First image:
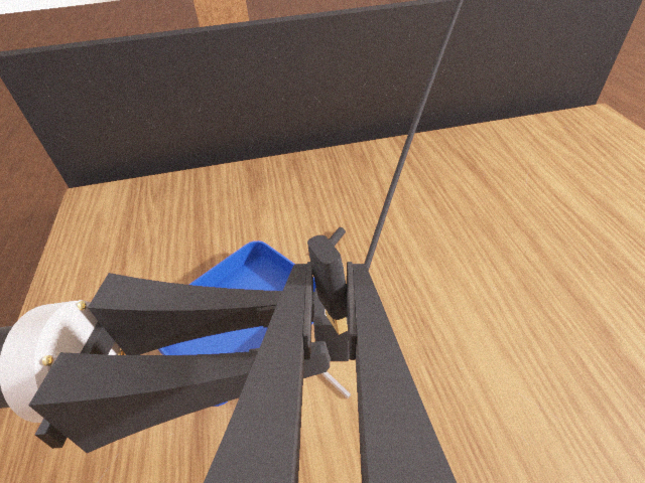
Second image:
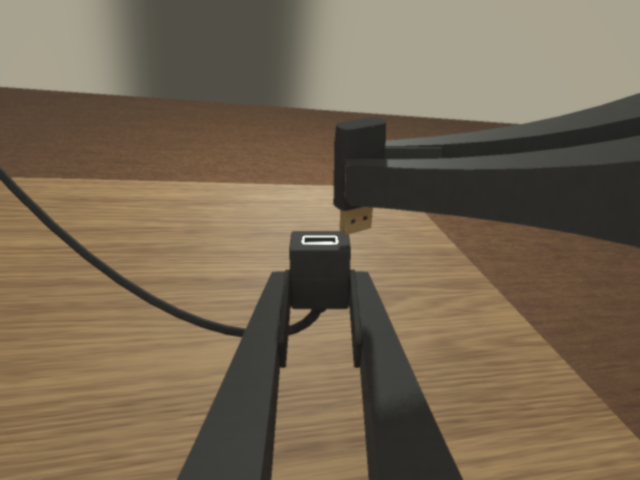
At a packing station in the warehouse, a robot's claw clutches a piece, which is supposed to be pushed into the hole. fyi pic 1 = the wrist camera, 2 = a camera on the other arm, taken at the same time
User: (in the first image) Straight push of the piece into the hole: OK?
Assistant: No. Swing the piece's tail end 6° to the right, pivoting on its tip. Turn it 26° clockwise, as seen from its tail end. Shift the piece 2.3 mm to the left and 13.9 mm away from the viewer. Then push it straight in.

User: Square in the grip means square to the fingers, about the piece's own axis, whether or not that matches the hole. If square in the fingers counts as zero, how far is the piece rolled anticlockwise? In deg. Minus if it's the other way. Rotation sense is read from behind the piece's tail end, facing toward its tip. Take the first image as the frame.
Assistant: 26

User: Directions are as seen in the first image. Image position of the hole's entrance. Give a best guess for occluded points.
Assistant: x=331, y=304

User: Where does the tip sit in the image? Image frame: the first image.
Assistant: x=337, y=323

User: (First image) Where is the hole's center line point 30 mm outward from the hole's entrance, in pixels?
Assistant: x=329, y=255

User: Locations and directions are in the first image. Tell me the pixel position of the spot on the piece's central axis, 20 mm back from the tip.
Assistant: x=331, y=290

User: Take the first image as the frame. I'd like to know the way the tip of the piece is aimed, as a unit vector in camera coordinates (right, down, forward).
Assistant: [0.14, 0.77, 0.62]

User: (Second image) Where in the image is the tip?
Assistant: x=355, y=229

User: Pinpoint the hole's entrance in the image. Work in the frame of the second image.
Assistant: x=319, y=240

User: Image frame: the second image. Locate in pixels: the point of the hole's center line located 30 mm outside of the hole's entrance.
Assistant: x=319, y=165

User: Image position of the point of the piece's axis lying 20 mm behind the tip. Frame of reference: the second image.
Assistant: x=358, y=183

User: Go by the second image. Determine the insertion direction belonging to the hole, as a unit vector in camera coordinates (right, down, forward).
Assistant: [0.00, 0.88, 0.48]

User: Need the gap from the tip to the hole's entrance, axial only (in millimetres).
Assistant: 3.4 mm

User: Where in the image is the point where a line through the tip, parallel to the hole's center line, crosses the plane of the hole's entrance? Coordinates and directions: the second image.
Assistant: x=355, y=237

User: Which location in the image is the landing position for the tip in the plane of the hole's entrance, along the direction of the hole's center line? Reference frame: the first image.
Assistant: x=337, y=328
